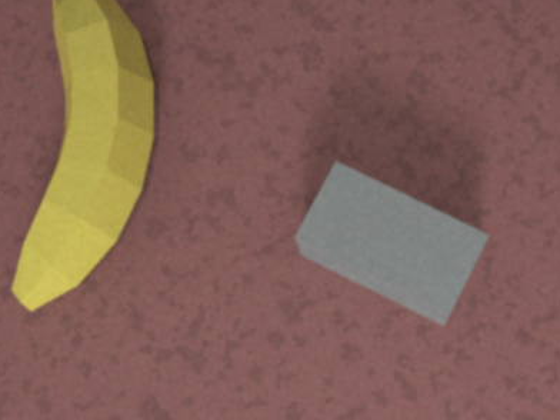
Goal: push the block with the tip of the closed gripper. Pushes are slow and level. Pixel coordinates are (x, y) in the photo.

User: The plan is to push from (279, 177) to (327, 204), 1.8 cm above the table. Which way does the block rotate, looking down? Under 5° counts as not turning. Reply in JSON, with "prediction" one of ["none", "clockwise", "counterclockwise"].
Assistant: {"prediction": "none"}
